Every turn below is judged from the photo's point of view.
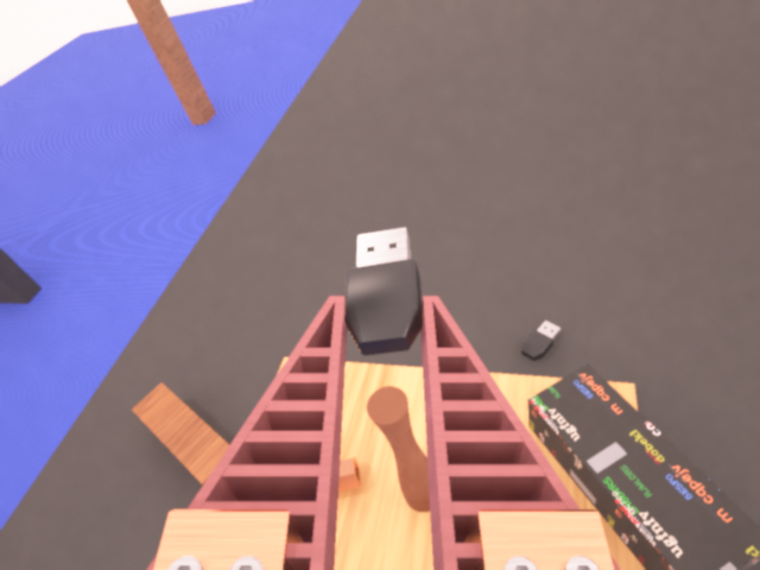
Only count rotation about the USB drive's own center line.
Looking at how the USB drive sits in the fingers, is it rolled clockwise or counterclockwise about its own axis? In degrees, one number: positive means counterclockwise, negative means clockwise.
+13
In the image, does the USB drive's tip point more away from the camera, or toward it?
Away
